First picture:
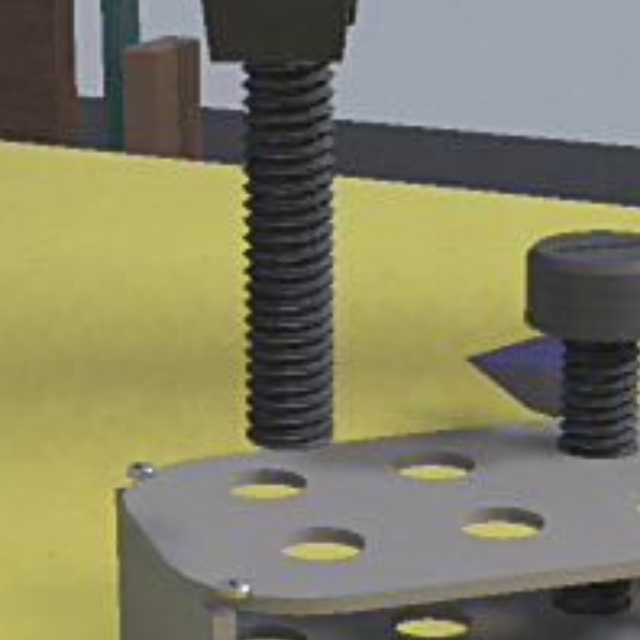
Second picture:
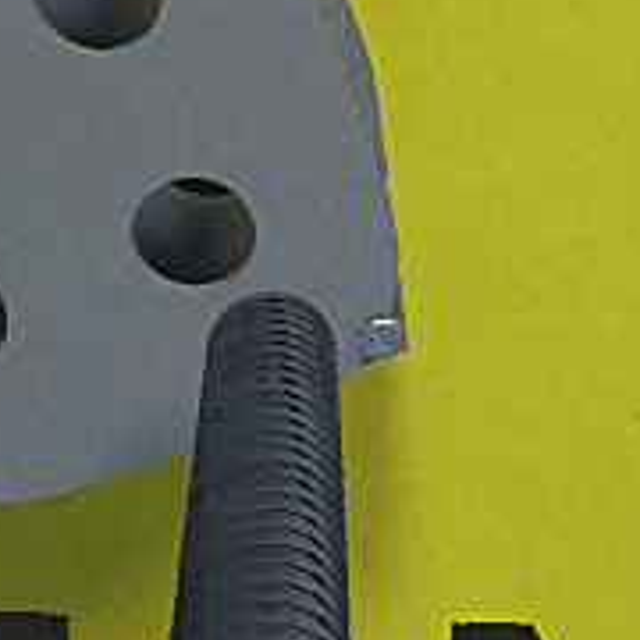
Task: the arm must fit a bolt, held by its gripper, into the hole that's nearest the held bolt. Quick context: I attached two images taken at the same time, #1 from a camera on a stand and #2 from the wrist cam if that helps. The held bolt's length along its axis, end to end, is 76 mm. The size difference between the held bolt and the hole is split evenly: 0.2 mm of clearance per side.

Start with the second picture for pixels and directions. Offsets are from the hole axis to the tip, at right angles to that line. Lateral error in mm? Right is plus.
8 mm
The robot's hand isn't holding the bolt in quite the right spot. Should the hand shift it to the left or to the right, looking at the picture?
It should shift it to the left.
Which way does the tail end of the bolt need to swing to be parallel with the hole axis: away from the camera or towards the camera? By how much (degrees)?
0°
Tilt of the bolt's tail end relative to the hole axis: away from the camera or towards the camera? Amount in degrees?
0°
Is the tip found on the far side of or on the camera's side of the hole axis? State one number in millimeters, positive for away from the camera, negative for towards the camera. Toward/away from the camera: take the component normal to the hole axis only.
3
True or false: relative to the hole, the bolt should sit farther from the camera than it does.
False
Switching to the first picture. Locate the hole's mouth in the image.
(320, 542)
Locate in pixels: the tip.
(290, 438)
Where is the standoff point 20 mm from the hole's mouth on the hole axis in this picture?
(320, 402)
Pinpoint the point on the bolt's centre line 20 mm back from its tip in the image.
(289, 290)
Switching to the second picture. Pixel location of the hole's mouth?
(193, 236)
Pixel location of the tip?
(272, 350)
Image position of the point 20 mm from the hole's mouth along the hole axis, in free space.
(179, 323)
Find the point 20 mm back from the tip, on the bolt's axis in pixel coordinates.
(267, 462)
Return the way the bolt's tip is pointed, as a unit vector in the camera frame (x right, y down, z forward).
[-0.04, -0.24, 0.97]
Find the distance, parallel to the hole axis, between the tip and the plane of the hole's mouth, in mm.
18 mm
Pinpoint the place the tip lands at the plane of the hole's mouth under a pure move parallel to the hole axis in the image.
(275, 271)
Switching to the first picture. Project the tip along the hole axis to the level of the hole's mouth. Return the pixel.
(290, 563)
